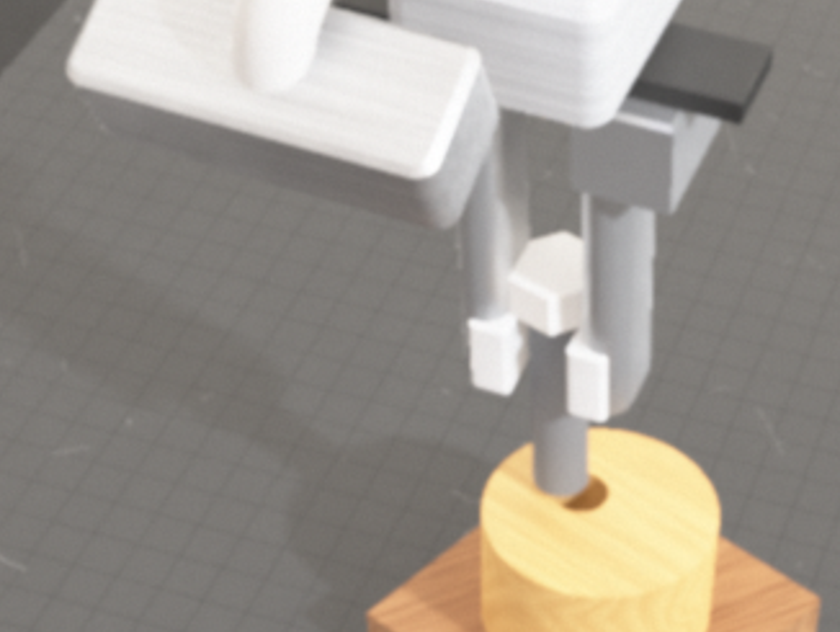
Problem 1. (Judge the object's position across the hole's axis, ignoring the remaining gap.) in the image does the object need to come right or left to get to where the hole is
right
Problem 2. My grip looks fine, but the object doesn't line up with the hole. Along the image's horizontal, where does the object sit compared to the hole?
To the left of it.
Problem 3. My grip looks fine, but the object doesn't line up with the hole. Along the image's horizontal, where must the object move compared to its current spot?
To the right of it.
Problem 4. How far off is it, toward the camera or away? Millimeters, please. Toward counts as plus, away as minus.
-2.1 mm
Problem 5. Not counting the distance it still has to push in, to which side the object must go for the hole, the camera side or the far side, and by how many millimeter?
To the camera side, 2.1 mm.
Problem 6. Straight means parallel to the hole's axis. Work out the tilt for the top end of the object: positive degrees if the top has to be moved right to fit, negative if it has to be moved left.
+2°
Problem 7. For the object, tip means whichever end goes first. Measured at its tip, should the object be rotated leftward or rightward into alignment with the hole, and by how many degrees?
Leftward, 2°
